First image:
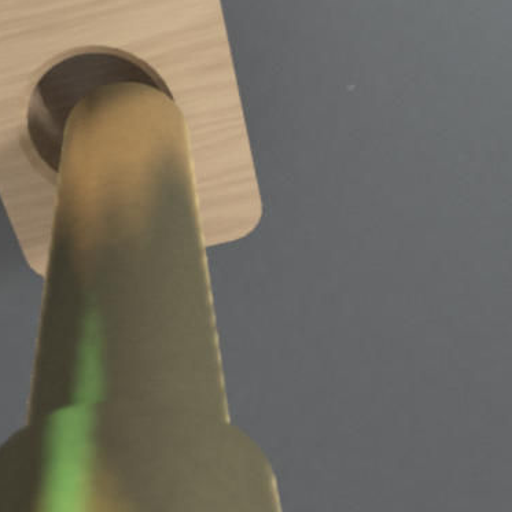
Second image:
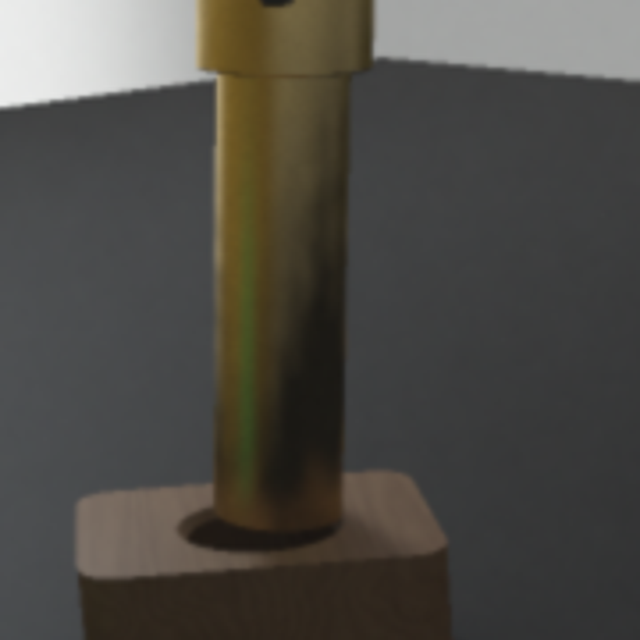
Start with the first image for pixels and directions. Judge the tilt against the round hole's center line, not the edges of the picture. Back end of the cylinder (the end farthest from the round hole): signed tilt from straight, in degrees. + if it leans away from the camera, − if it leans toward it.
4.6°
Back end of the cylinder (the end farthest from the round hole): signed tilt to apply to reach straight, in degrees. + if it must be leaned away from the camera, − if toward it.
-4.6°
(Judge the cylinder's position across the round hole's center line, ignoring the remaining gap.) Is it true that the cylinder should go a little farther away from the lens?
No
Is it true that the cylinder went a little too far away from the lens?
Yes
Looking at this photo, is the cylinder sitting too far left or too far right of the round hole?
It's sitting too far right.
